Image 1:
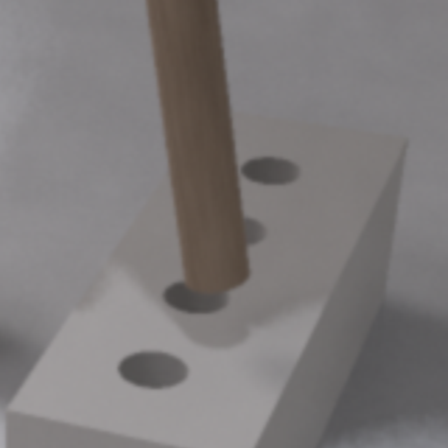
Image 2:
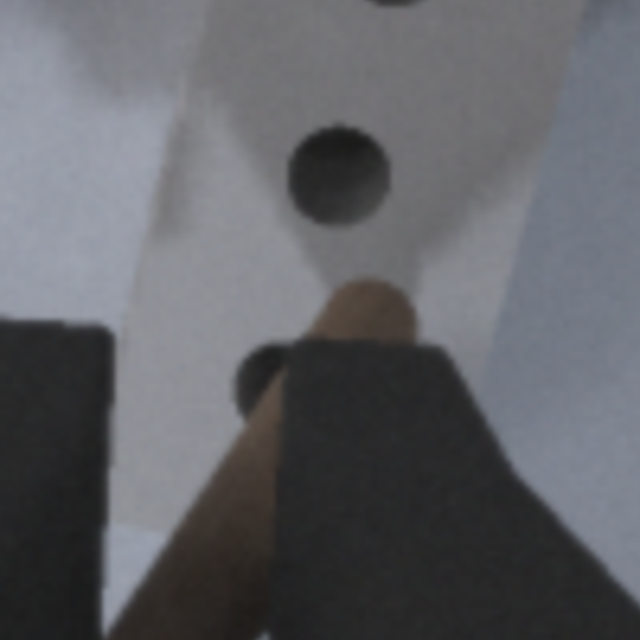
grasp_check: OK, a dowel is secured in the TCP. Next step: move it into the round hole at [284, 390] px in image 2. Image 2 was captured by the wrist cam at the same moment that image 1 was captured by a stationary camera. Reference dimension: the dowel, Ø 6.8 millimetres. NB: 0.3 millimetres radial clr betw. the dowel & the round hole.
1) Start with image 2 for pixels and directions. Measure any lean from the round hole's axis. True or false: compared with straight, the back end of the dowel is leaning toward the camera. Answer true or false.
true

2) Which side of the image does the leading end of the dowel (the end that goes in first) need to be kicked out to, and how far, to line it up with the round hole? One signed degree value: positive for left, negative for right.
11°

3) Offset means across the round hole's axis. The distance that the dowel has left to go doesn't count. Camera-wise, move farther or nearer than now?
Farther

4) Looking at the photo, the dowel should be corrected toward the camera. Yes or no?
No

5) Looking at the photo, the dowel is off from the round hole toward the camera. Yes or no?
Yes

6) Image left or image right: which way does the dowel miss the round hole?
Image right

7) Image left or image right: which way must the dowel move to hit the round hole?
Image left

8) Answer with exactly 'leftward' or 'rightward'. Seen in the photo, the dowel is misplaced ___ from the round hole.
rightward
